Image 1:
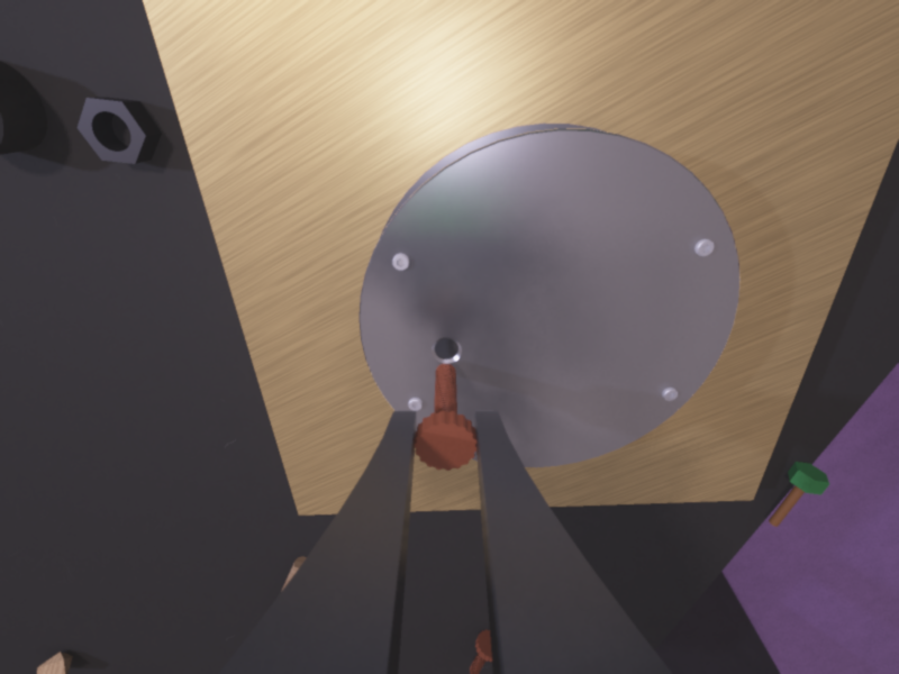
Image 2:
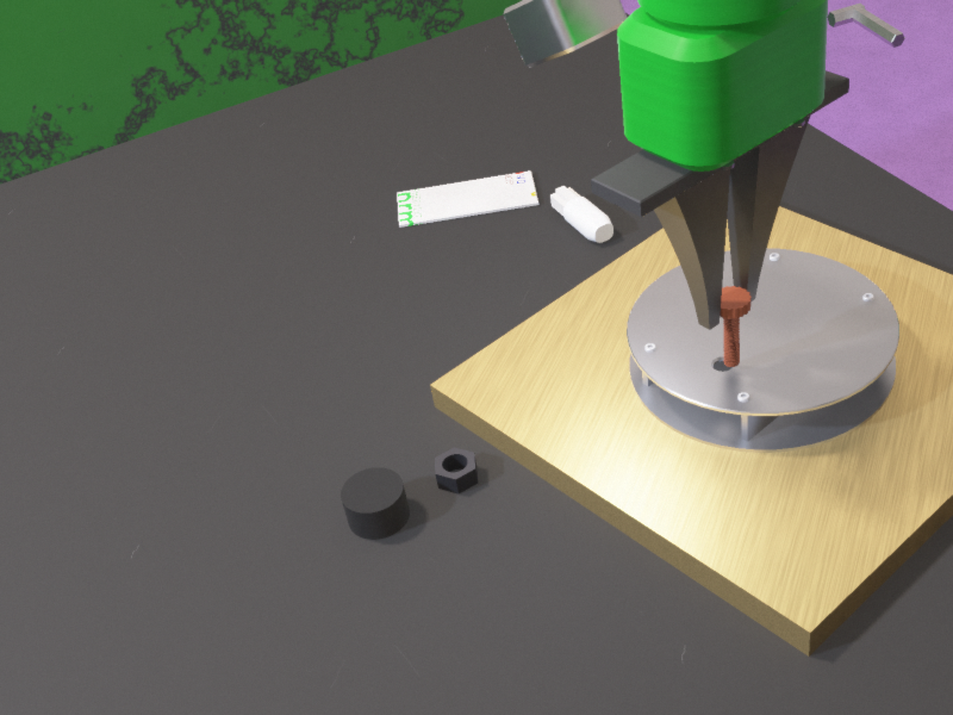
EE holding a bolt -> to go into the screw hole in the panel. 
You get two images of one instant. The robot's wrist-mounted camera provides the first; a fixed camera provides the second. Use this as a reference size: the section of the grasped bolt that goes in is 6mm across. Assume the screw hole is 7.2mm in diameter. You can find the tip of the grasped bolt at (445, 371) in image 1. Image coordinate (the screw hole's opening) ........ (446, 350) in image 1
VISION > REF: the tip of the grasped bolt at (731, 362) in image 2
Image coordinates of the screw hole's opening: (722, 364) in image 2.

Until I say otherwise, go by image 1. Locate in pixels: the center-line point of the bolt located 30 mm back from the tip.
(445, 444)
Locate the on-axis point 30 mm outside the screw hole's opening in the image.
(446, 417)
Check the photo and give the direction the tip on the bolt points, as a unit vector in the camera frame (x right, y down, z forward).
[0.00, -0.48, 0.88]
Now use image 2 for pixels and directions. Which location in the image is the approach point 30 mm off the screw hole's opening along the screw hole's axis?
(721, 302)
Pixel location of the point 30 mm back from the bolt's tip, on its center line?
(731, 300)
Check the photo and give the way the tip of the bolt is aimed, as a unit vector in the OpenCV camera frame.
[0.14, 0.77, 0.62]
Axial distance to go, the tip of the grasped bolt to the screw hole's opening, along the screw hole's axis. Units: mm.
4 mm
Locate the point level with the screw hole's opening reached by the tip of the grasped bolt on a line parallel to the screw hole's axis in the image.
(731, 369)
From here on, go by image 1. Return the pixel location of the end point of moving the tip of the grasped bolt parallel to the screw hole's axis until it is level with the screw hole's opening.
(445, 364)
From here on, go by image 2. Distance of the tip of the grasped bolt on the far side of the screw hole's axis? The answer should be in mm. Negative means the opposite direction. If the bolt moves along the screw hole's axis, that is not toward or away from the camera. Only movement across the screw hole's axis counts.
-3
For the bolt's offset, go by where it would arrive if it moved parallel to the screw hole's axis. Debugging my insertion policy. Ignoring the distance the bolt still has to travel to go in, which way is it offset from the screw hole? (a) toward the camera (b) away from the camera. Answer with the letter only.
a
